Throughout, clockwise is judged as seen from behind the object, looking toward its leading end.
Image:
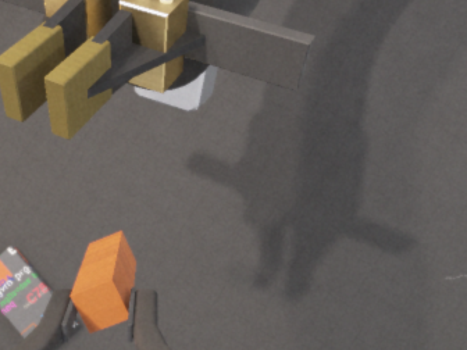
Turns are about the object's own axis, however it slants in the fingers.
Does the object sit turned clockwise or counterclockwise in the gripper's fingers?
Counterclockwise
